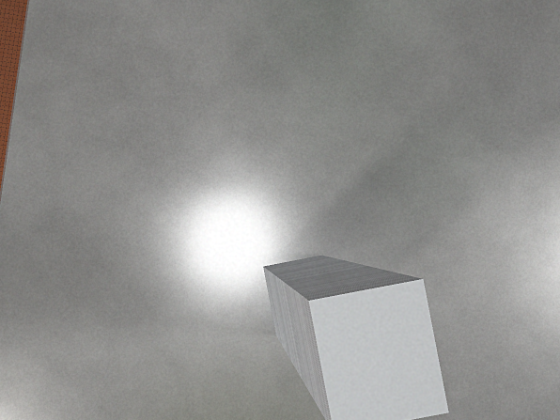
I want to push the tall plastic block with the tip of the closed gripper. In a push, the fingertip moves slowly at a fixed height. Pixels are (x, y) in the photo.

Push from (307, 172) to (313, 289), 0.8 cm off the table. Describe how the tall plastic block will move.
It slides, and turns clockwise by about 25° (seen from above).
